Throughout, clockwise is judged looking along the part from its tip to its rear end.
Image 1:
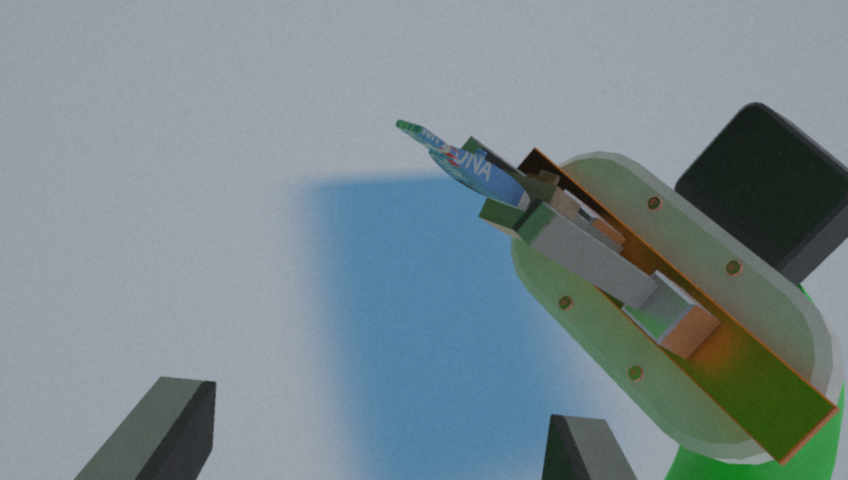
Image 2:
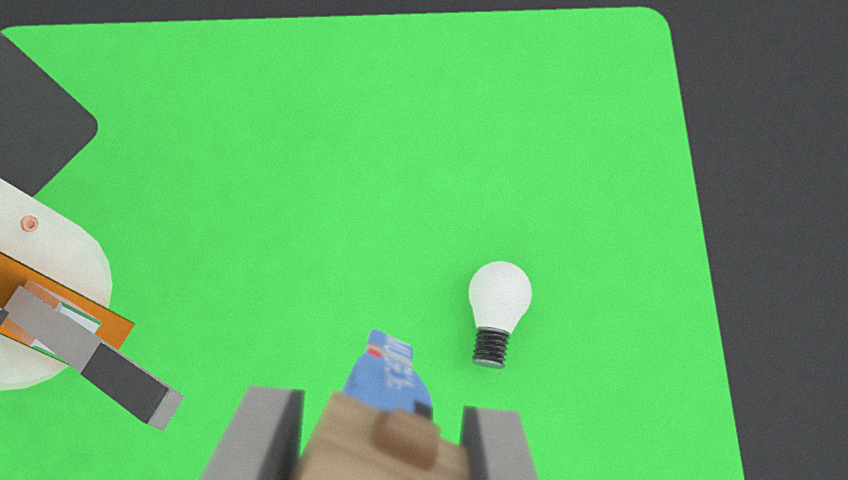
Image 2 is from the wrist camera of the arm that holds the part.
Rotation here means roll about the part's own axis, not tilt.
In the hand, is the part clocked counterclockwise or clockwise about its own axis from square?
Counterclockwise
